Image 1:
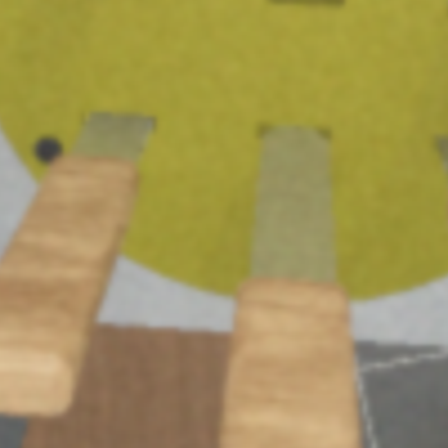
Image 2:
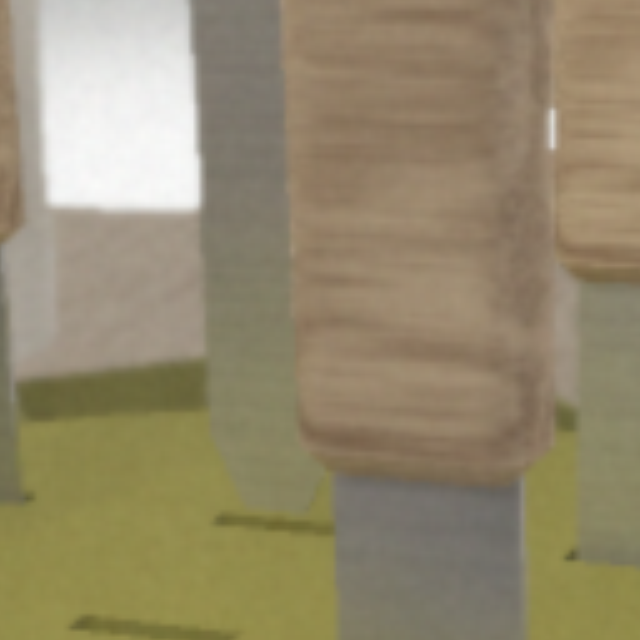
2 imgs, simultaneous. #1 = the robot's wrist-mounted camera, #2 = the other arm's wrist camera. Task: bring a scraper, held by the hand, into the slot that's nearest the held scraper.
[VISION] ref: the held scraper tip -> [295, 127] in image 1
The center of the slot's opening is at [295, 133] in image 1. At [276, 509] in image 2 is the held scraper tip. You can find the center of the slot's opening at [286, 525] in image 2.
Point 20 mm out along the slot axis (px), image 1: [294, 170]
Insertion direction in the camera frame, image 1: [0.01, -0.31, 0.95]
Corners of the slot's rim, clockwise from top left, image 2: [208, 523], [222, 513], [365, 527], [352, 538]
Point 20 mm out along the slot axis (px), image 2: [278, 346]
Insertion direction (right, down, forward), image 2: [0.04, 0.96, 0.27]
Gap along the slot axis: 2.6 mm
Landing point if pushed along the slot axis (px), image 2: [277, 532]
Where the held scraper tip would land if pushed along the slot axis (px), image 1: [295, 123]
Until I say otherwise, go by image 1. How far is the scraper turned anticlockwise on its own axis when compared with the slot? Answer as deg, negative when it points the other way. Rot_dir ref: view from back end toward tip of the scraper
-0.9
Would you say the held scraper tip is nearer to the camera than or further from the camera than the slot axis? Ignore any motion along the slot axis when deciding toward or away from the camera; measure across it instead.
Nearer
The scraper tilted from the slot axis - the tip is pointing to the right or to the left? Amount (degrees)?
Right, 0.1 degrees
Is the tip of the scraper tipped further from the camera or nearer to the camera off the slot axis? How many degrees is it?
Further, 0.1 degrees
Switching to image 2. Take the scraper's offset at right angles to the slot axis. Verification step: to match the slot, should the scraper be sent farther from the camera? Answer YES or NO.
YES
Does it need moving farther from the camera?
Yes.
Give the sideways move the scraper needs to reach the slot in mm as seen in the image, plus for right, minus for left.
+1.0 mm
